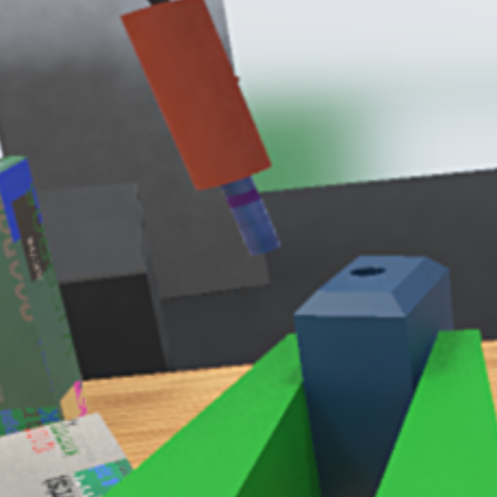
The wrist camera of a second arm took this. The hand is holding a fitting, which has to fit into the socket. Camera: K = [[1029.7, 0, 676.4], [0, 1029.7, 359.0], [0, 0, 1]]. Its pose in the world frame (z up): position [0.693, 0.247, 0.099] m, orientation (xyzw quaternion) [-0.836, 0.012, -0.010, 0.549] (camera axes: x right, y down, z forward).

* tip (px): (265, 249)
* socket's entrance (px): (368, 271)
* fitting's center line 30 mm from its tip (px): (174, 36)
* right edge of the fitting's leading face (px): (280, 245)
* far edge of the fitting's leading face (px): (266, 247)
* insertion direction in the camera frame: [0.00, 0.93, 0.37]
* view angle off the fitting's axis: 81°
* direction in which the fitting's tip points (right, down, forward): [0.25, 0.89, 0.37]
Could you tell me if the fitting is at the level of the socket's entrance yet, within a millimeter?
yes
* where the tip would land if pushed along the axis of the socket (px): (266, 254)
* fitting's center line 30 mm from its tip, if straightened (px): (232, 28)
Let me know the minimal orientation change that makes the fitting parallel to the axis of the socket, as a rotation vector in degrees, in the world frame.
[-1, 15, -1]
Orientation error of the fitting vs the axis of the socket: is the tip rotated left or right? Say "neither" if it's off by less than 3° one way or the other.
right
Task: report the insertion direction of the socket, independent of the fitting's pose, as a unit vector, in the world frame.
[0.00, -0.03, -1.00]
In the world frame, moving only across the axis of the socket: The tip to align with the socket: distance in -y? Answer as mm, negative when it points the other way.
8.9
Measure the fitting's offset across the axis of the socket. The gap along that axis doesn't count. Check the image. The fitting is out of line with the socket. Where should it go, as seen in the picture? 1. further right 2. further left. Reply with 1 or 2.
1
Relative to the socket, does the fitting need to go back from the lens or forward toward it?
Forward toward the lens, 13.6 mm.
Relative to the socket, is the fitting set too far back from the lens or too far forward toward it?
Too far back from the lens, 13.6 mm.
